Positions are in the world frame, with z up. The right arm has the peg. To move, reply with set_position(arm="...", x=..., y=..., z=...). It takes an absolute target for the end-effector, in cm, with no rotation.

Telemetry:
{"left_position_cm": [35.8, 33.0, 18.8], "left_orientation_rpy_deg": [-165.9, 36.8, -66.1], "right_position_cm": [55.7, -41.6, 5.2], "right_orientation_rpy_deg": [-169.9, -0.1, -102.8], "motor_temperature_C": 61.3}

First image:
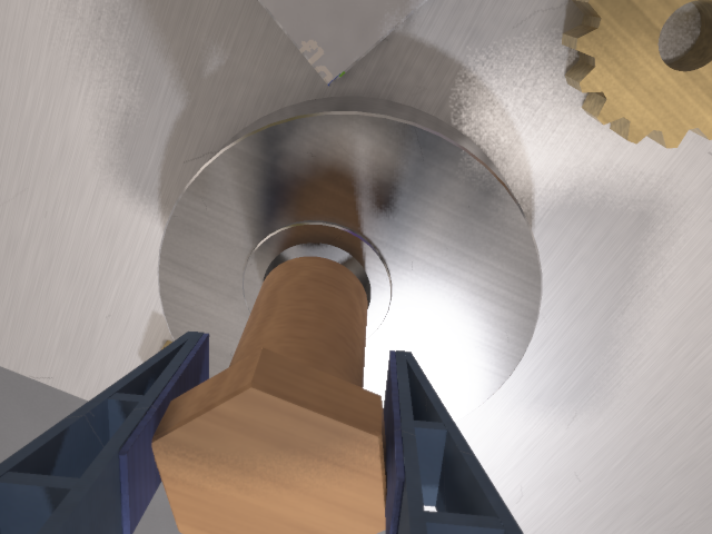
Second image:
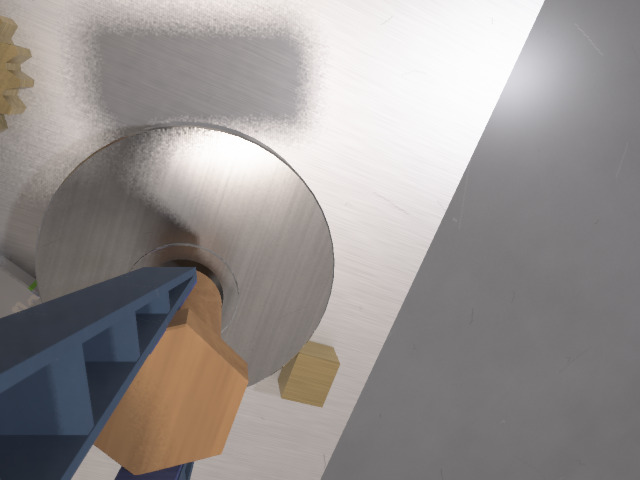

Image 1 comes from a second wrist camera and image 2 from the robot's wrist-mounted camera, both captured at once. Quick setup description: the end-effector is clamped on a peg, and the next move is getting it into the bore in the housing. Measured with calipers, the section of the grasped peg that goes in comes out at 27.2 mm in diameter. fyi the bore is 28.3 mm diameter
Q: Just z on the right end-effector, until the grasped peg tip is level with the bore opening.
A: set_position(arm="right", x=55.7, y=-41.6, z=4.8)
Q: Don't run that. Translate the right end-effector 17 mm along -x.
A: set_position(arm="right", x=54.0, y=-41.6, z=5.2)
